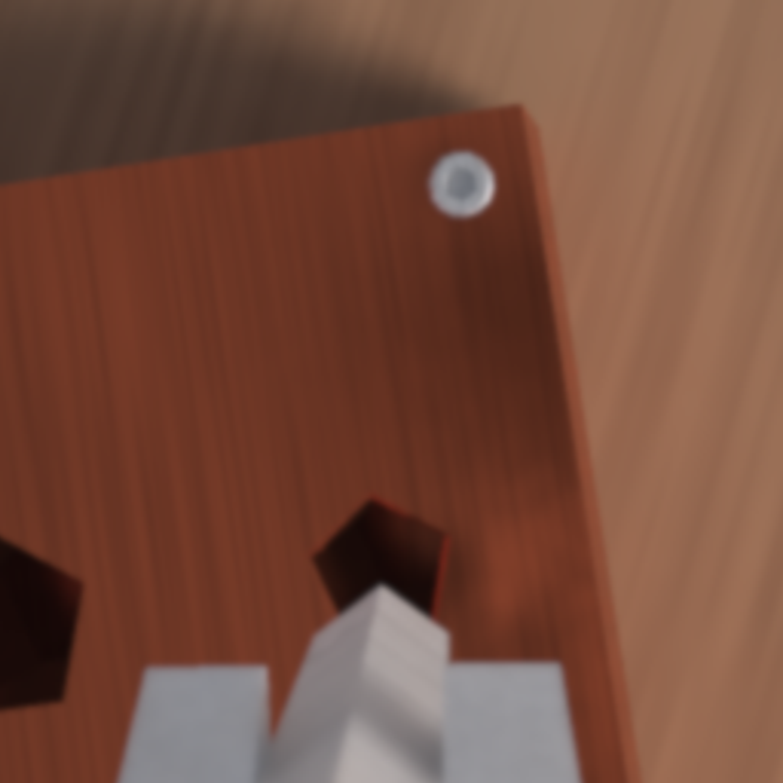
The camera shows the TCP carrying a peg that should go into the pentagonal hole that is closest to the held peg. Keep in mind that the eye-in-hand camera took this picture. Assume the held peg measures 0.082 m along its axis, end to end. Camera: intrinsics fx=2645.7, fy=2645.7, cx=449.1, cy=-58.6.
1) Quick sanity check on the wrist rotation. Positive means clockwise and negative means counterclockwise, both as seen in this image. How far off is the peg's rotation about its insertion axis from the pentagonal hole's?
8.0°
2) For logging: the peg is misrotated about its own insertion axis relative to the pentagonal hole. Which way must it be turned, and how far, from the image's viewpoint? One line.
counterclockwise 8.0 degrees
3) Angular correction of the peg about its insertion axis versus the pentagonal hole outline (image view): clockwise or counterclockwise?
counterclockwise
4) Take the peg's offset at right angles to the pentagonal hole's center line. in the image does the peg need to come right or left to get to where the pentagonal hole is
left
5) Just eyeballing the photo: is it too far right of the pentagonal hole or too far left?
It's too far right.
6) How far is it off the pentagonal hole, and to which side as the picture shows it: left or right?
3 mm to the right
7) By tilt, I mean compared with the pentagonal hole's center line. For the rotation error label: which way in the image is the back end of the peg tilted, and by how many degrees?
Right, 4.4°
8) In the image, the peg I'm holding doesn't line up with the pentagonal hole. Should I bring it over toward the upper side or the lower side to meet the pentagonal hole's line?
upper
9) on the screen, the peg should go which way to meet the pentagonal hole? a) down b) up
b
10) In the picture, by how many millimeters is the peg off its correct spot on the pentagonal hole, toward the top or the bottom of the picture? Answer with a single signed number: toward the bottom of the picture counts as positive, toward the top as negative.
+3 mm
